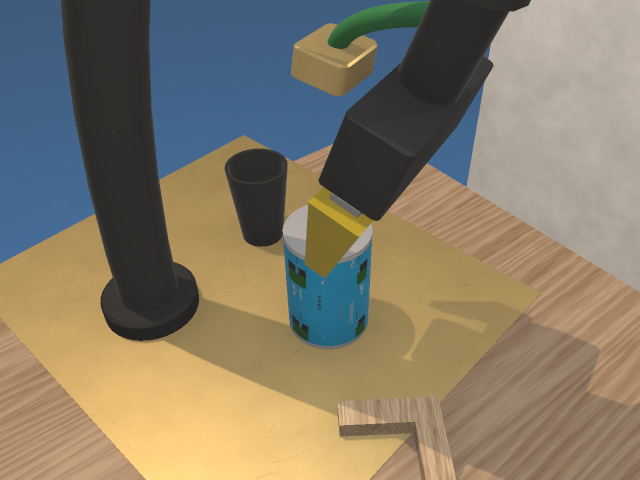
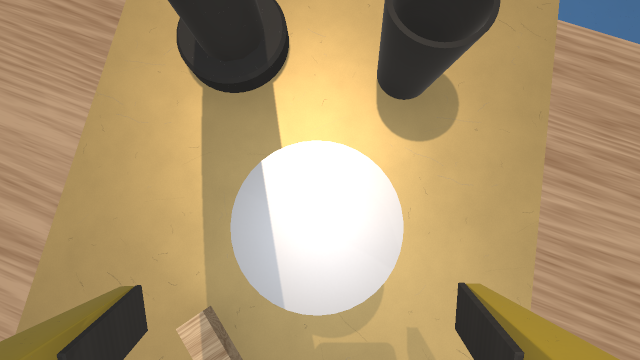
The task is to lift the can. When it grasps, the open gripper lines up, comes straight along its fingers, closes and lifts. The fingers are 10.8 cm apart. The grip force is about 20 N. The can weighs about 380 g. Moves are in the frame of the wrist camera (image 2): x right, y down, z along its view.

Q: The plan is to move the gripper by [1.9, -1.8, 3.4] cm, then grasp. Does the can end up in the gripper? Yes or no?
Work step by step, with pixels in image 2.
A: Open fingertips: [228, 237] and [465, 235]
Their height above the table: 10.0 cm
Way in: clear.
The fingers overlap it by 1.4 cm from their tips.
Width at the pads: 7.3 cm
Once gripped, the pads press on it head-on.
Weight: about 380 g
Center of mass: [319, 225]
The pads can hold that.
Answer: Yes

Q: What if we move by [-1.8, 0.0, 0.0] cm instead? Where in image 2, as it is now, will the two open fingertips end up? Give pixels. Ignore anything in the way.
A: [95, 307] and [404, 305]

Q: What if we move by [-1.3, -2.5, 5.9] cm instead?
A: [182, 217] and [382, 214]

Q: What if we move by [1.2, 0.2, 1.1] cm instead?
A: [191, 302] and [474, 300]
